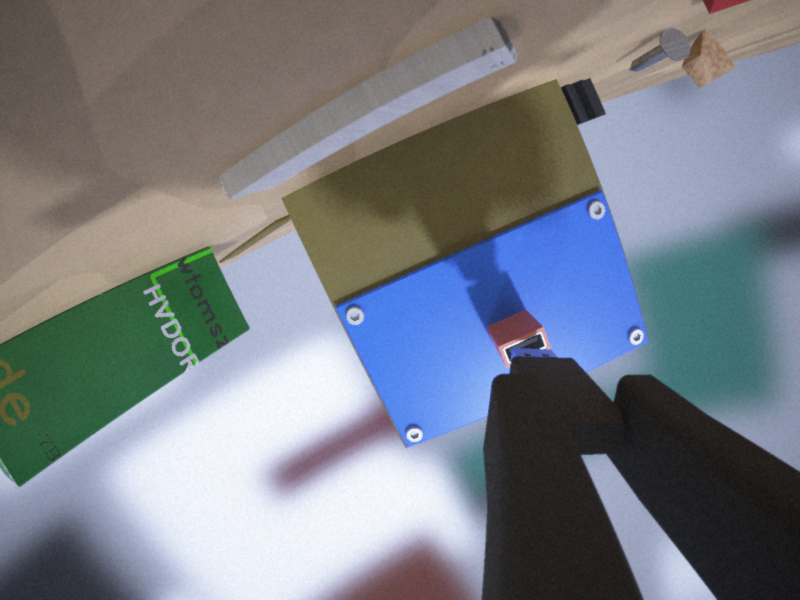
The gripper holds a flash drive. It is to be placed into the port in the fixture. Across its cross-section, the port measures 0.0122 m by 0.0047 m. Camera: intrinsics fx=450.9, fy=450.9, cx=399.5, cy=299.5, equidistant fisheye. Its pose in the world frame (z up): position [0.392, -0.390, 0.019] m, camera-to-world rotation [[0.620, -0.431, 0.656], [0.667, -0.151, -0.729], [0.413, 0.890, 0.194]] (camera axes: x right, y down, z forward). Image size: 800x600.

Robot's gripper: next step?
Roll the flash drive 27 deg counterclockwise, as seen from its back end. Then guide it straight in.
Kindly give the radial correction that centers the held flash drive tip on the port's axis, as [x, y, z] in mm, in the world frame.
[0.0, 0.0, 0.0]
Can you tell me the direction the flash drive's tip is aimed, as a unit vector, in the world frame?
[0.76, -0.65, 0.00]
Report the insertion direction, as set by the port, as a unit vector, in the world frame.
[0.75, -0.66, 0.00]
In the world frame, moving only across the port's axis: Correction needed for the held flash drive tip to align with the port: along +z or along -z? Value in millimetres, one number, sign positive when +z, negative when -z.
0.0
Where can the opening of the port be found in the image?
[525, 347]
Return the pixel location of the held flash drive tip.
[530, 355]
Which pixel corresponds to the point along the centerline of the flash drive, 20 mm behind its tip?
[549, 382]
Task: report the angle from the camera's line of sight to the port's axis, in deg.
24
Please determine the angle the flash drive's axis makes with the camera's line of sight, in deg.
25
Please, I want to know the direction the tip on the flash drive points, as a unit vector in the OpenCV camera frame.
[0.03, -0.22, 0.97]
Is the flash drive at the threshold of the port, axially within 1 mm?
no
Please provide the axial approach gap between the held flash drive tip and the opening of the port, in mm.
7.2
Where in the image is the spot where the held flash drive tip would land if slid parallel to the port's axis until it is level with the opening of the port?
[525, 347]
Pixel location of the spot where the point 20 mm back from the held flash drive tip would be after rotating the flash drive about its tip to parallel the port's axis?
[550, 382]
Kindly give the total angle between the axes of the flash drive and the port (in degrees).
1
